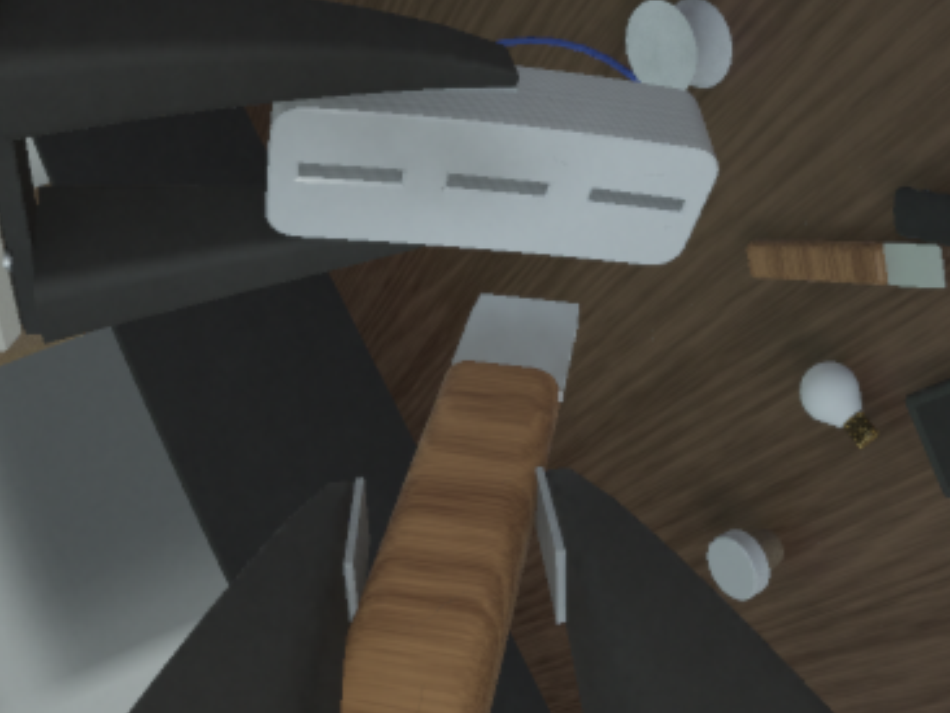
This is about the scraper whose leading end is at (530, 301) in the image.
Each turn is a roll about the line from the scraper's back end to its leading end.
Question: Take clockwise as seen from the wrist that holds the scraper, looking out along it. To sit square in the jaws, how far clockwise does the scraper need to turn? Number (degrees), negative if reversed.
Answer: -2.4

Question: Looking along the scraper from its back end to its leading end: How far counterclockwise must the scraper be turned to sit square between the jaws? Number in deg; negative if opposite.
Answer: 2.4
